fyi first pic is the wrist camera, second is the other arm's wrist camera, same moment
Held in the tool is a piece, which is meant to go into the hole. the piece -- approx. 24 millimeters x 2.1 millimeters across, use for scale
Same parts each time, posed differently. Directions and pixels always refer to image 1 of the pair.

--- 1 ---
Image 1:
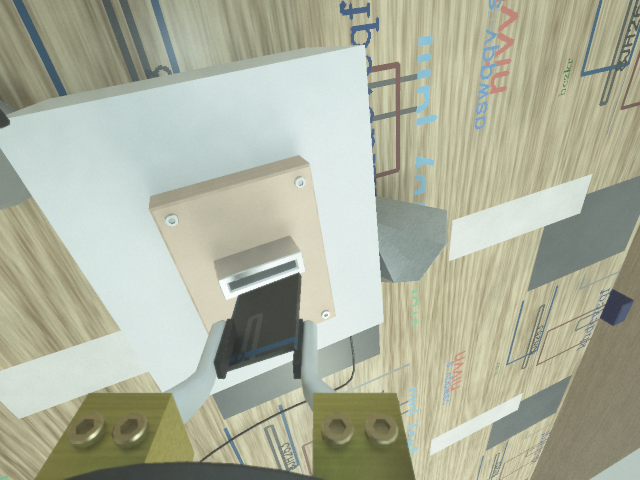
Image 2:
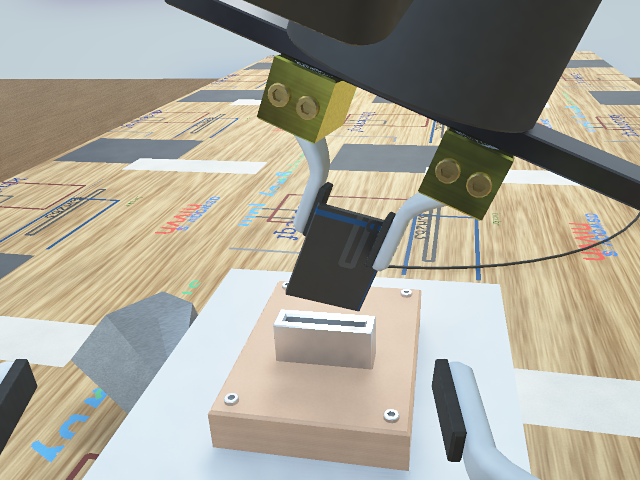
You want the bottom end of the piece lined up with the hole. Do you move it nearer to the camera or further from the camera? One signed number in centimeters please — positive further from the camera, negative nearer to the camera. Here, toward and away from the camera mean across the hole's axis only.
0.0
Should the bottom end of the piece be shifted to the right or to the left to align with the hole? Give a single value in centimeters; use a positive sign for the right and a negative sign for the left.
0.0
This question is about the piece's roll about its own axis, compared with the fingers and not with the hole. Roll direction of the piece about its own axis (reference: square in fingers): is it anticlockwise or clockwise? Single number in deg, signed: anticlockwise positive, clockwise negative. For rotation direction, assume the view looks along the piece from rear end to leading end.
+25

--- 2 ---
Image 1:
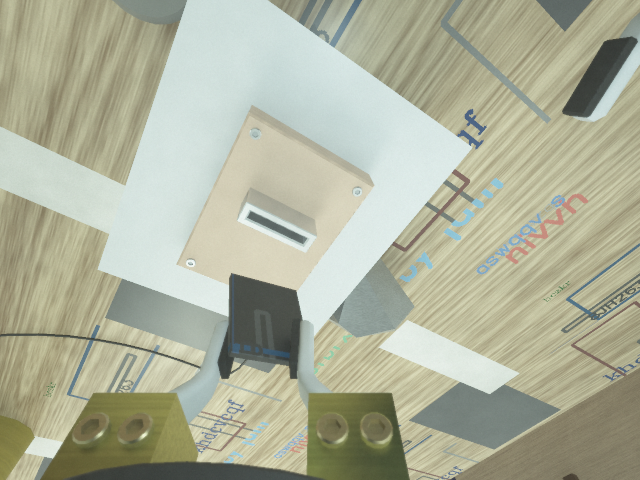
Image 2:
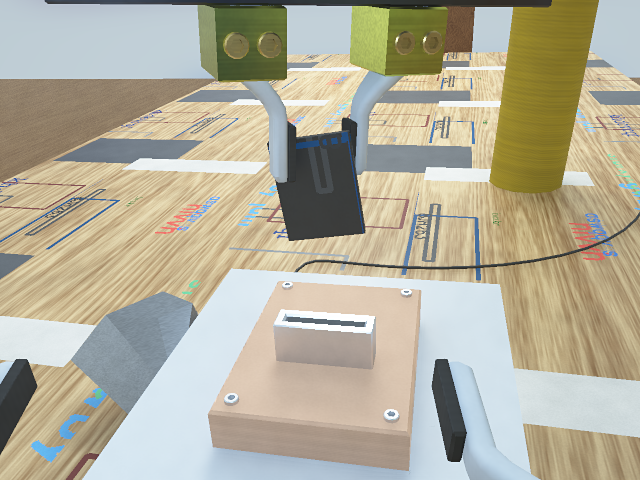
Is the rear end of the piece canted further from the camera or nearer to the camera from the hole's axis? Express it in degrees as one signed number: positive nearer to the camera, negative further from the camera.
-1
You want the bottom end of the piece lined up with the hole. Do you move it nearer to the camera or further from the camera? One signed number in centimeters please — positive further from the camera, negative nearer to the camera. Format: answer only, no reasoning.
-0.7
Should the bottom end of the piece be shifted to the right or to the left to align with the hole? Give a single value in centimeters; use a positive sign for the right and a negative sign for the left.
+0.3
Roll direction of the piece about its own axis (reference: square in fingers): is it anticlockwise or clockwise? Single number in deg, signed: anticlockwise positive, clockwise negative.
-28

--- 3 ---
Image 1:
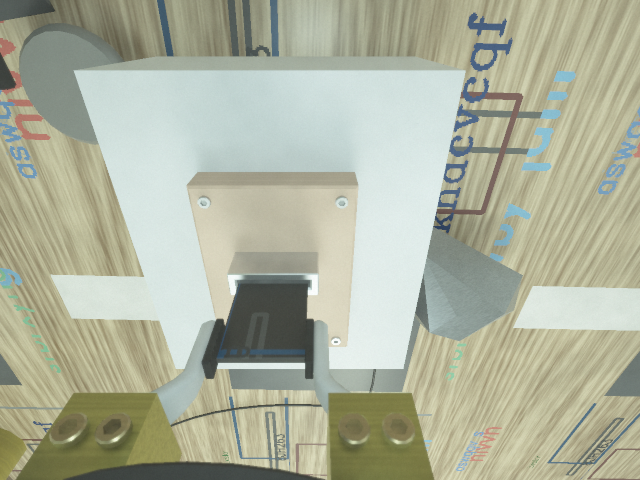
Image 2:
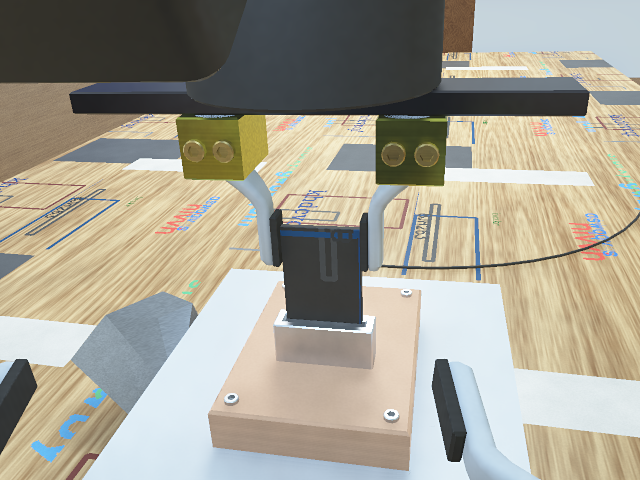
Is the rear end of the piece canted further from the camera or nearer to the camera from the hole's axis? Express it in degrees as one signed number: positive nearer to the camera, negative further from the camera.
0
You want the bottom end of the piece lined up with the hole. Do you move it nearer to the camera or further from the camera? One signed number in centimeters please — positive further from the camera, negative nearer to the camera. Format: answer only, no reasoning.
0.0
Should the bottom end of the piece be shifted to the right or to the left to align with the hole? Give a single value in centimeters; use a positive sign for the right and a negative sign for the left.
0.0
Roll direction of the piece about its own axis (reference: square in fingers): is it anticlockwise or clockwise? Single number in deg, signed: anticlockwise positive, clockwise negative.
0

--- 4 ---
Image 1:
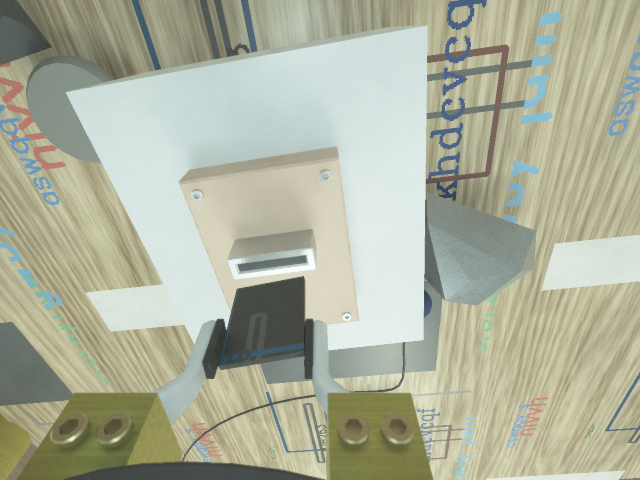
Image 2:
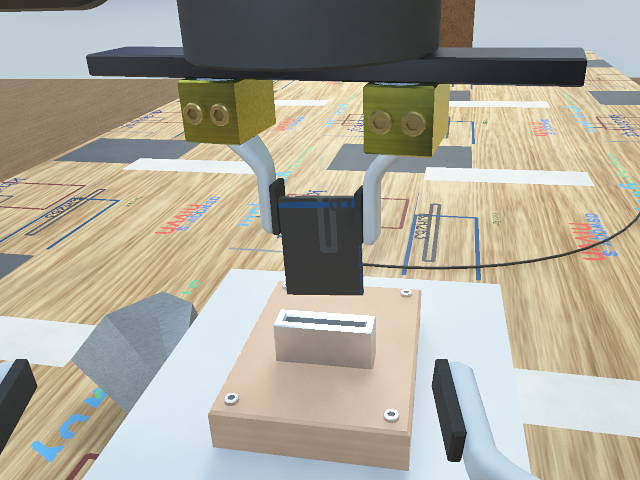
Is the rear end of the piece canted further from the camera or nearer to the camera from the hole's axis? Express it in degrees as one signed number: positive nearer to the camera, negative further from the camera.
-1
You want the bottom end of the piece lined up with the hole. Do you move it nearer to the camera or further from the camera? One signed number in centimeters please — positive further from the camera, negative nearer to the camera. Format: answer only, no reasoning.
-0.2
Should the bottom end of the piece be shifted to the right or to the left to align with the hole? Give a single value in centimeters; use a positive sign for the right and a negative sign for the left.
-0.1
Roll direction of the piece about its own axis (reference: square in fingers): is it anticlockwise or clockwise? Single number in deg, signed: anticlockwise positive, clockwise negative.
+12

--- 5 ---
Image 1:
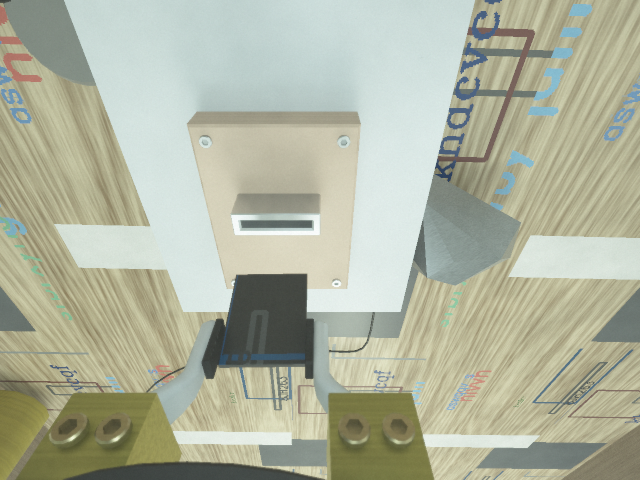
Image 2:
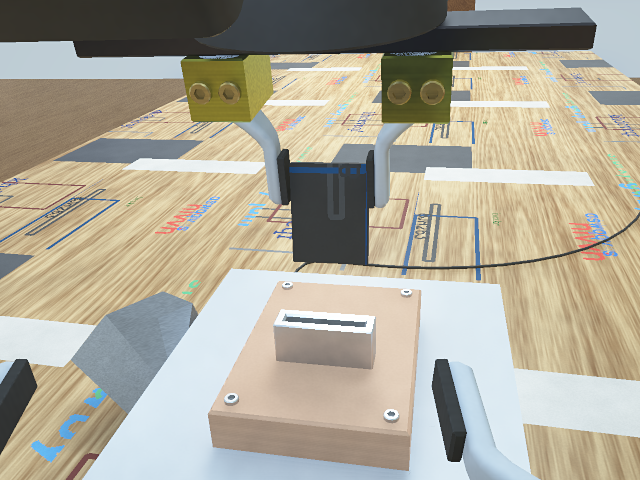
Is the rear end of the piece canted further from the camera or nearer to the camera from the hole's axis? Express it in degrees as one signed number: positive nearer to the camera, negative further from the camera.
-6
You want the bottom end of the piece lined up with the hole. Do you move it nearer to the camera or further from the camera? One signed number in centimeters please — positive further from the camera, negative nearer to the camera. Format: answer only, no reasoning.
-1.0
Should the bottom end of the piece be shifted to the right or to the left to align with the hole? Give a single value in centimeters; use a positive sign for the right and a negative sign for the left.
-0.1
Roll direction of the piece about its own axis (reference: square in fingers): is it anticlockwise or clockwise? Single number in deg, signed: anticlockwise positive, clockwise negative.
+1
